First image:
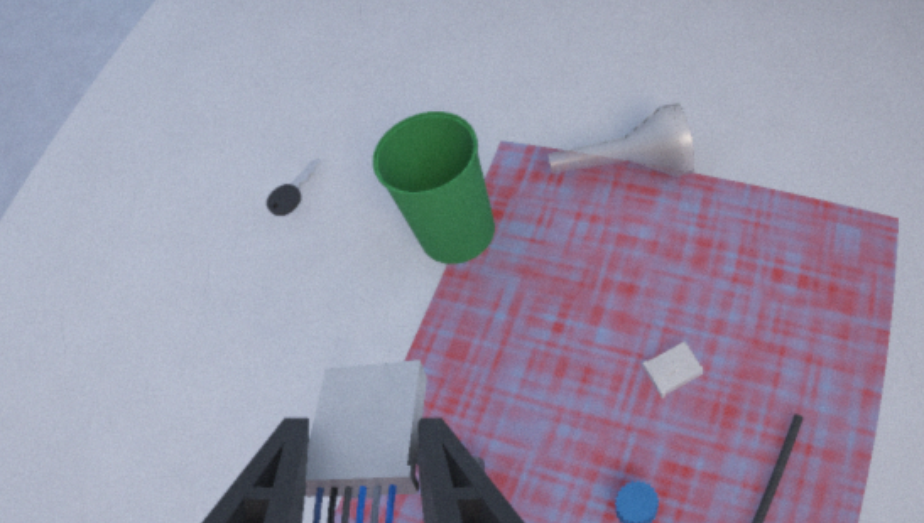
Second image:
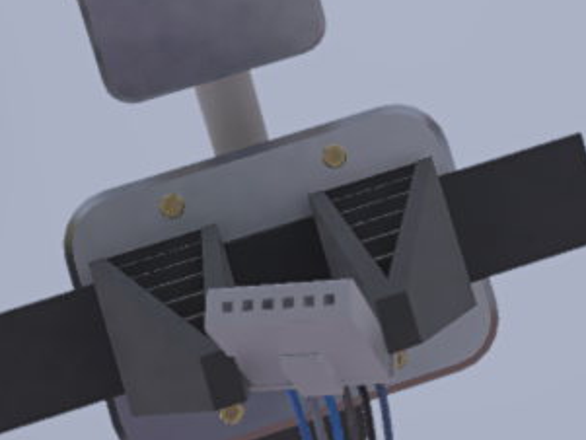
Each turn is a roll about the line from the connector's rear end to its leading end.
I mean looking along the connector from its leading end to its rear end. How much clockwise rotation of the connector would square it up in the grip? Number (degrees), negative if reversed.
-18
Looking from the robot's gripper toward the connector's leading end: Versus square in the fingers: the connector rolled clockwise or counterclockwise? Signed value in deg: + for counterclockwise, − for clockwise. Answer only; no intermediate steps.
18
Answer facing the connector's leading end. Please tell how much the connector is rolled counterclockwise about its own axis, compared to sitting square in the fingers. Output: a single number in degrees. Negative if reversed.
-18
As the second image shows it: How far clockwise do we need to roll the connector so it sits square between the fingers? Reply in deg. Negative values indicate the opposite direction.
-18
